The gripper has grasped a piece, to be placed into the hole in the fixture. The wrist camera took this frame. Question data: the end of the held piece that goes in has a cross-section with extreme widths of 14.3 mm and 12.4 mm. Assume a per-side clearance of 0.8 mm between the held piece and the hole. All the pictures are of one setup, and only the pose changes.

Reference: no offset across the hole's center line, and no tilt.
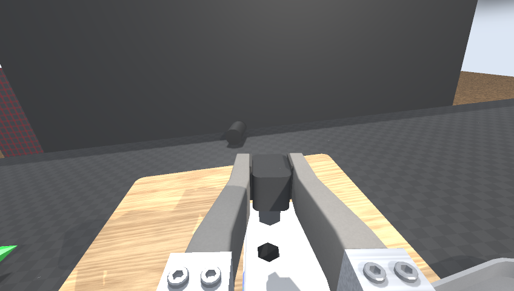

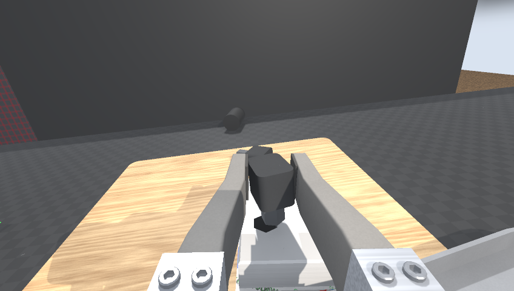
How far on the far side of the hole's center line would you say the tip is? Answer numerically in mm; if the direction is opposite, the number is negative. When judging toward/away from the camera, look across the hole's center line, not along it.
-1
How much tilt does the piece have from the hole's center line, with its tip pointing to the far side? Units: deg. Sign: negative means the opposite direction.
-2.4
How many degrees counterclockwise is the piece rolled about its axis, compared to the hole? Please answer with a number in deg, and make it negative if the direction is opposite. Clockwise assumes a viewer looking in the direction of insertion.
15.2
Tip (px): (273, 218)

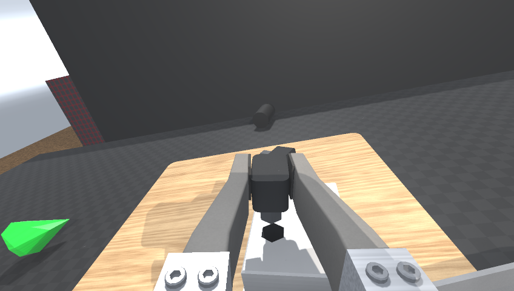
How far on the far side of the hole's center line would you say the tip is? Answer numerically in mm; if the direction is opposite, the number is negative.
2
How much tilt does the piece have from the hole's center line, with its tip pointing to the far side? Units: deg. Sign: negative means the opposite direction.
2.4
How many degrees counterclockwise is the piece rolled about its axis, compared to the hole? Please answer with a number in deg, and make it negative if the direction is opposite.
4.8
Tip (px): (271, 215)

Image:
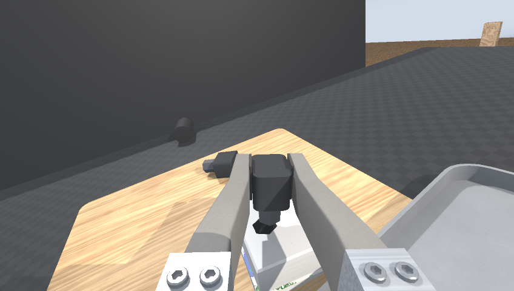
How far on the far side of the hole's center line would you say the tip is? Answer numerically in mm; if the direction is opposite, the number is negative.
-2
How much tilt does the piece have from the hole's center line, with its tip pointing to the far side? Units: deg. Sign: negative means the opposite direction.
-1.7
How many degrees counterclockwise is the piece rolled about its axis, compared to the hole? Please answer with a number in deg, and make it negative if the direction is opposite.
-16.7
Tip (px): (269, 217)

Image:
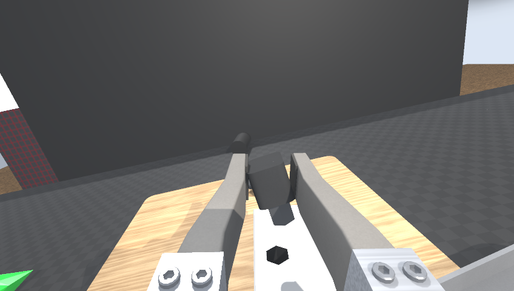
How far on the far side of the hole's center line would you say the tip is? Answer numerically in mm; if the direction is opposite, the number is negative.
-4
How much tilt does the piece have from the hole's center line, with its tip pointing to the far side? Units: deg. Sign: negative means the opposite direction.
-7.2
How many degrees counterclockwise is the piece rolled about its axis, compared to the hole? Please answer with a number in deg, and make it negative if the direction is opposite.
0.0
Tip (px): (283, 219)

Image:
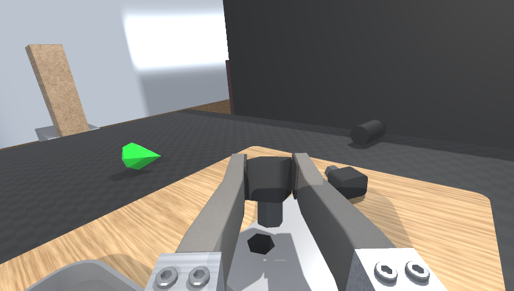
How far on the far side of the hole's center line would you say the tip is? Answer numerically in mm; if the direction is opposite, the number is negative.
5
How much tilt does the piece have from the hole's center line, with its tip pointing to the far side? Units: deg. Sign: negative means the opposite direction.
-21.2
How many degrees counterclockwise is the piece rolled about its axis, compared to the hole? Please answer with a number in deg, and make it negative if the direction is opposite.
23.2
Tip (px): (270, 223)

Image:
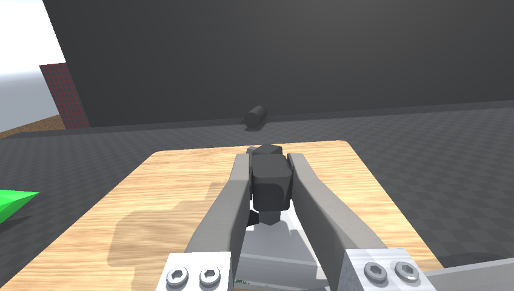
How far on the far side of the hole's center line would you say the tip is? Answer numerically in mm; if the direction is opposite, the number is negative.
-2
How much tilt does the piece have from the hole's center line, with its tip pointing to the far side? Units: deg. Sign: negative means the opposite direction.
0.0
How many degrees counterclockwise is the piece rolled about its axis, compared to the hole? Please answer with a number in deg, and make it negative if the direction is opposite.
11.7
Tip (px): (269, 217)

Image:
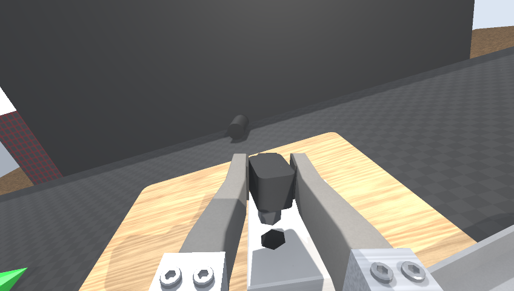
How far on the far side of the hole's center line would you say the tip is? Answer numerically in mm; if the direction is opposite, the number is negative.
8
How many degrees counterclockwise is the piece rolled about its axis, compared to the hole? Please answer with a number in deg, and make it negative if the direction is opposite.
13.6
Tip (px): (269, 217)
